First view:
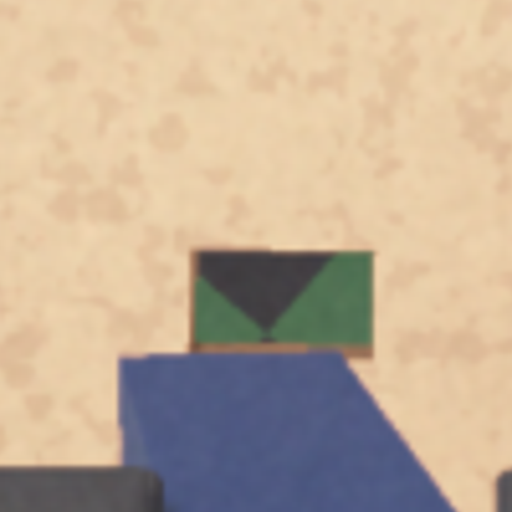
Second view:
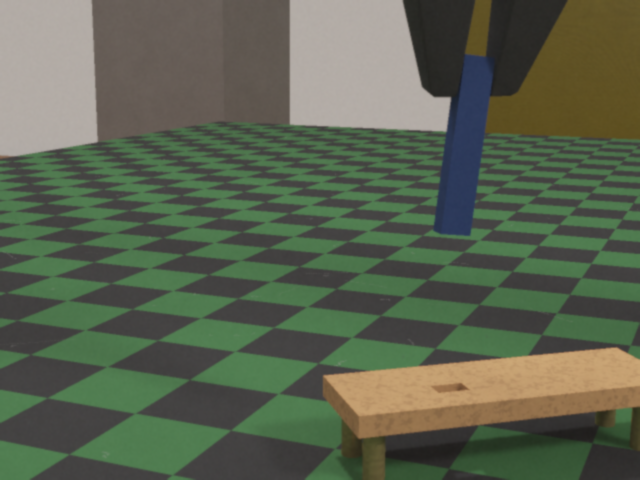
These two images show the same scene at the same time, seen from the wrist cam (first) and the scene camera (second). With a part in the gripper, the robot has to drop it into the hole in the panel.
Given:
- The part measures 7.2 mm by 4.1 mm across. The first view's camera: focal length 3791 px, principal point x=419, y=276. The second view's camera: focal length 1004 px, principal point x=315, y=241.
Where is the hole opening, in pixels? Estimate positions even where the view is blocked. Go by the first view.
x=281, y=304
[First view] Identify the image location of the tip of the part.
x=230, y=415
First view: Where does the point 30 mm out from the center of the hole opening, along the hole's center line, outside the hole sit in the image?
x=251, y=413
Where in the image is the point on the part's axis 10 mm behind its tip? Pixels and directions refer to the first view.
x=252, y=464
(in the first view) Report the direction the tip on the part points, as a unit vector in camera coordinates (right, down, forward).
[-0.12, -0.11, 0.99]
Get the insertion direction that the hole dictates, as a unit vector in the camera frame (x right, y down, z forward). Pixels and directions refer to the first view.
[0.00, -0.12, 0.99]
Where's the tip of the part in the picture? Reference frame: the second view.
x=451, y=233
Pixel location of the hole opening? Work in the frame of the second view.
x=450, y=387
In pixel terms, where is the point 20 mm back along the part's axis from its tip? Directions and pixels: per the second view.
x=463, y=144
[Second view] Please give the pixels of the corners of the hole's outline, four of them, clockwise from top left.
x=430, y=386, x=461, y=382, x=469, y=389, x=438, y=393
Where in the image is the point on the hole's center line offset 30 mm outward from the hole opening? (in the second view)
x=454, y=260
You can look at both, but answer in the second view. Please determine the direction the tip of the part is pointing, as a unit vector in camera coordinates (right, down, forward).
[-0.11, 0.98, 0.17]
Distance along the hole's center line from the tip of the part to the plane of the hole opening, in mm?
36.0 mm
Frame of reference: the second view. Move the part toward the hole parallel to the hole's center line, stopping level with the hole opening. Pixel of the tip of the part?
x=446, y=386
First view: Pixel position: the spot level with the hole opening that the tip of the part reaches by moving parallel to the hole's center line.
x=271, y=284
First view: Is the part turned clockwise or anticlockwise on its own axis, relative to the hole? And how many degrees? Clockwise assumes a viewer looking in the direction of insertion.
1° anticlockwise
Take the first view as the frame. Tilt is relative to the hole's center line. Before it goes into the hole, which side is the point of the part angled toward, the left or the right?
It's angled toward the left.
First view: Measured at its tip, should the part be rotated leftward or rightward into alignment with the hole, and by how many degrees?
Rightward, 7°
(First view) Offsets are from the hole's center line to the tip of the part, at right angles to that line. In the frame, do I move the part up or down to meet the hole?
down
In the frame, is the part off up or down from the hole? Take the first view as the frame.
up
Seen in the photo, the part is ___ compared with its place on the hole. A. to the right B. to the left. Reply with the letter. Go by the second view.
B
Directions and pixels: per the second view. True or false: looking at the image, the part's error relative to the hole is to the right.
False
